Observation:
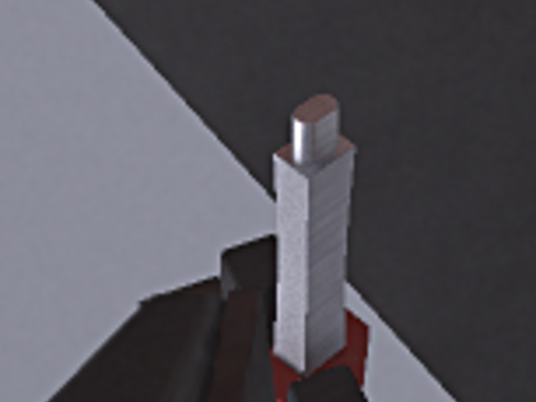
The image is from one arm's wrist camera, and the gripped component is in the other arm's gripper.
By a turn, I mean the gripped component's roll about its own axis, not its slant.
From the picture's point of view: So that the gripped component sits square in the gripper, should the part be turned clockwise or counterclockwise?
Clockwise
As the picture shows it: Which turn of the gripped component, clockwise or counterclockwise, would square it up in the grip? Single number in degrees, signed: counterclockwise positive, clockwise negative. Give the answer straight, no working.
-21
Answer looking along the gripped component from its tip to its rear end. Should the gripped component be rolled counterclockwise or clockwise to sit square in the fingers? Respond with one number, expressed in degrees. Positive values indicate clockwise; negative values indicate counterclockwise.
+21
